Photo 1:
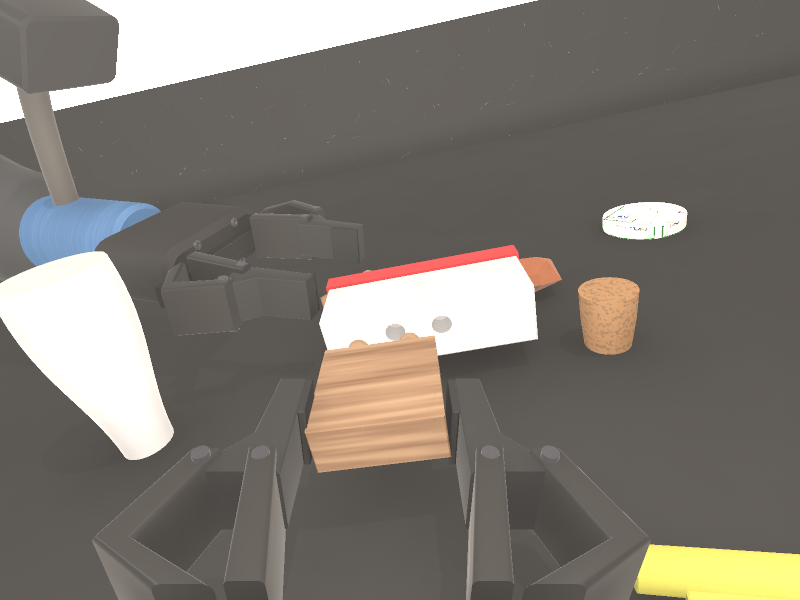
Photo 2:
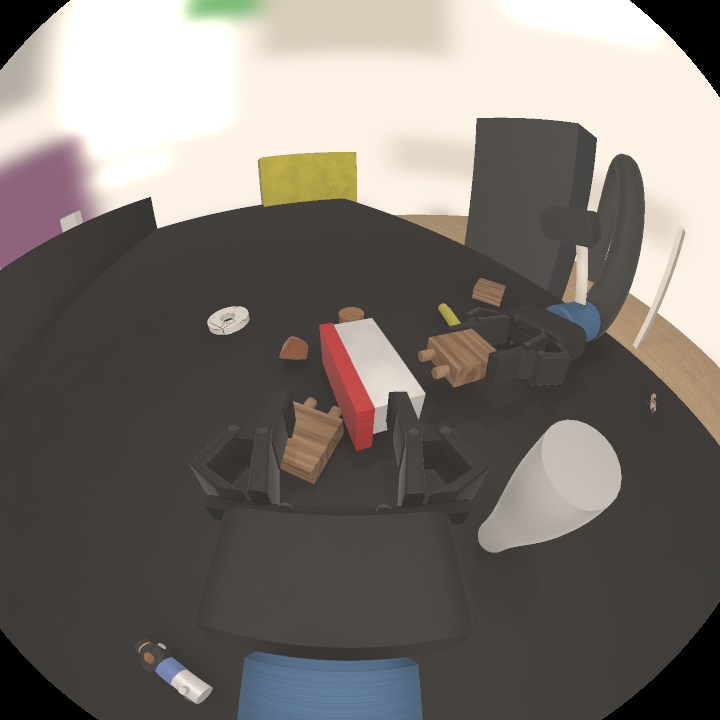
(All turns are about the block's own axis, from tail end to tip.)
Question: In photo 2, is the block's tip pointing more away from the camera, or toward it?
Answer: Toward

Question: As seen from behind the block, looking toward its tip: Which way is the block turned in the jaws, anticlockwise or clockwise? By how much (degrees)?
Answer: 9.4 deg anticlockwise

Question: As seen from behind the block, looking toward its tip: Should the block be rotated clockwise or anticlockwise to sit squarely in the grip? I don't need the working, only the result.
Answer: Clockwise

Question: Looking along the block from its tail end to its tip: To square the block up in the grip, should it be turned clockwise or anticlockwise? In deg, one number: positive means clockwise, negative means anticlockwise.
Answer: +9.4
